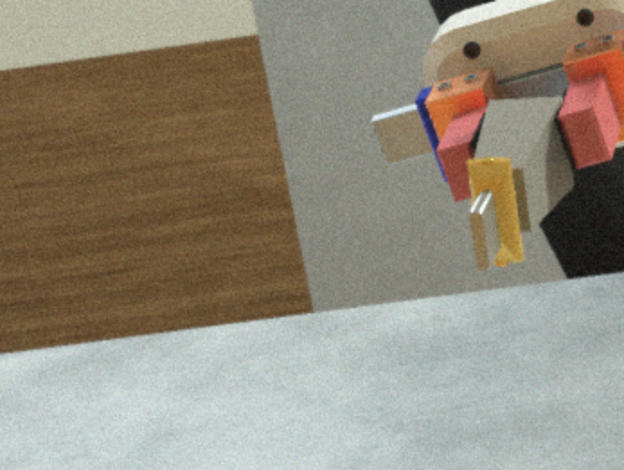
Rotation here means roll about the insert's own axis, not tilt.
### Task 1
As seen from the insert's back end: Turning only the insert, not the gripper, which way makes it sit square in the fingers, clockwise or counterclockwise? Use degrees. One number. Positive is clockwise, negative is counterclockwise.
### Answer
11.9
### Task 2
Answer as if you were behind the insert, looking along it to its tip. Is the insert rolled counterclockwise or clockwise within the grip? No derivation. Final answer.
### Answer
counterclockwise
